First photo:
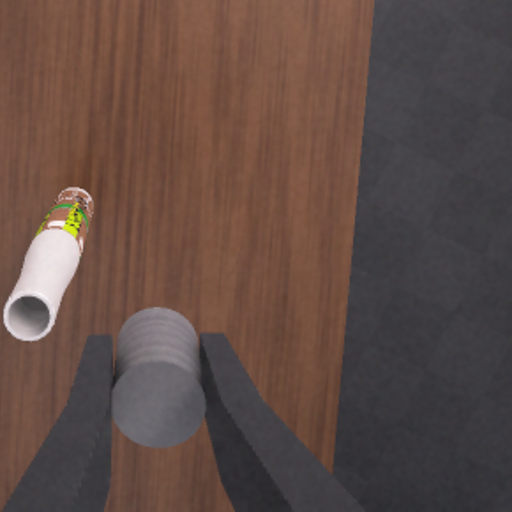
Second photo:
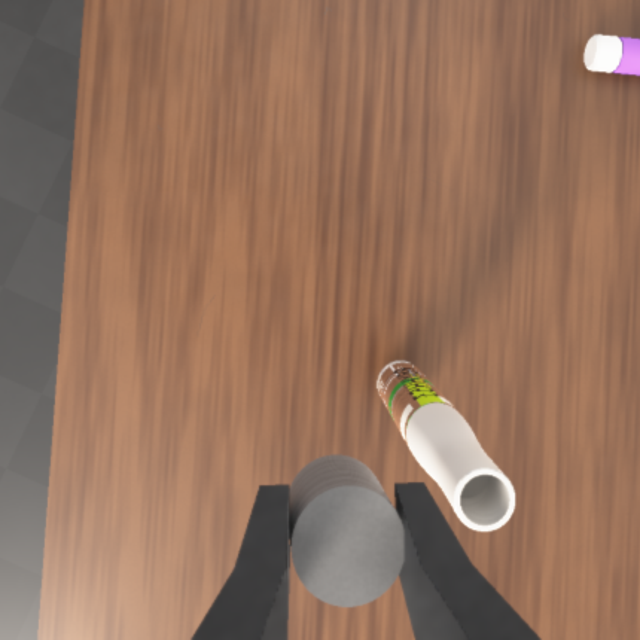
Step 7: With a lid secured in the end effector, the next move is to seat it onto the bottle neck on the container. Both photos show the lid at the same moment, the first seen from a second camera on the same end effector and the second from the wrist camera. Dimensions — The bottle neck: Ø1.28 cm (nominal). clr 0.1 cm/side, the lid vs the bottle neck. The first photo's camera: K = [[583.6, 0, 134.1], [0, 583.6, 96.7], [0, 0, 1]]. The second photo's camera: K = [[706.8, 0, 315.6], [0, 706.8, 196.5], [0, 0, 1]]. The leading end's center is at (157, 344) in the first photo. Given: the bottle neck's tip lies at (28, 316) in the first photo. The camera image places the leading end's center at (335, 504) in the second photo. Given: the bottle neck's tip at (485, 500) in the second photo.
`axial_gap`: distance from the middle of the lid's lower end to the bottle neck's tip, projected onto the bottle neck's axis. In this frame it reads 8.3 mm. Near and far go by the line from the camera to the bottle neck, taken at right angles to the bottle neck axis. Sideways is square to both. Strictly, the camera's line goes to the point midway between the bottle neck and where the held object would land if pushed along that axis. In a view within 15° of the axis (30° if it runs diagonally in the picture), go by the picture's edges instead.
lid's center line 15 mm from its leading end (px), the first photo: (157, 385)
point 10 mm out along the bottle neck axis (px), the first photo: (20, 335)
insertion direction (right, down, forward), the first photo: [0.00, -0.07, 1.00]
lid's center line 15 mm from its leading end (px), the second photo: (344, 532)
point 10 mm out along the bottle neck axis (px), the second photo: (499, 520)
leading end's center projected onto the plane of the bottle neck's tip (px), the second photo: (332, 488)
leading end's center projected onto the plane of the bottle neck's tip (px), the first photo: (156, 328)
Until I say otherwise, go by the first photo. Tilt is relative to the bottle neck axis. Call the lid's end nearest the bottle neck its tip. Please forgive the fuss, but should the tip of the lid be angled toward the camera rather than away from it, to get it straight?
No
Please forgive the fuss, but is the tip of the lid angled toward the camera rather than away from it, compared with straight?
Yes
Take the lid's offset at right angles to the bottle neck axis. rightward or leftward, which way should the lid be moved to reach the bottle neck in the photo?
leftward
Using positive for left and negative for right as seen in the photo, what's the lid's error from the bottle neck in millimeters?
-31.3 mm
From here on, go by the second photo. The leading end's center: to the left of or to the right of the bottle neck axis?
left
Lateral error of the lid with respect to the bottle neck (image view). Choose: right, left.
Left
